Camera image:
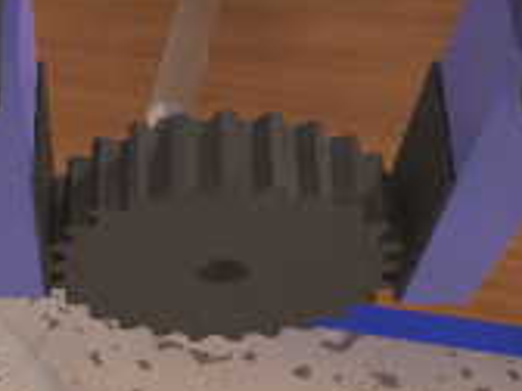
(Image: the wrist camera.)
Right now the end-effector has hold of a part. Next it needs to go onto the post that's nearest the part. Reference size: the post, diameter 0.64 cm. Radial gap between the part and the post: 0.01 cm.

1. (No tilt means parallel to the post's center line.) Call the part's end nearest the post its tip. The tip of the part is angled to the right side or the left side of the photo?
It is angled to the left side.

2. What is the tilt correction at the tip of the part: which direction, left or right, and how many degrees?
Right, 11°

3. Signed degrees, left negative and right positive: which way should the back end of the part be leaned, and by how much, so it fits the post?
-11°

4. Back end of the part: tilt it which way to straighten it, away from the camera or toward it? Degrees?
Toward the camera, 21°

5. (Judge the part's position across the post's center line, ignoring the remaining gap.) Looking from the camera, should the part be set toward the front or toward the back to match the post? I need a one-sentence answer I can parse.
It should be set toward the back.

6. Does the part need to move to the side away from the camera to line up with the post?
Yes

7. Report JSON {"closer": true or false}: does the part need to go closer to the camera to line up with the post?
{"closer": false}

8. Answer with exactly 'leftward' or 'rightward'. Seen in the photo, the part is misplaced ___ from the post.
rightward

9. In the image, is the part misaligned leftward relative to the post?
No

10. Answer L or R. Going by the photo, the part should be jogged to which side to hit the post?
L
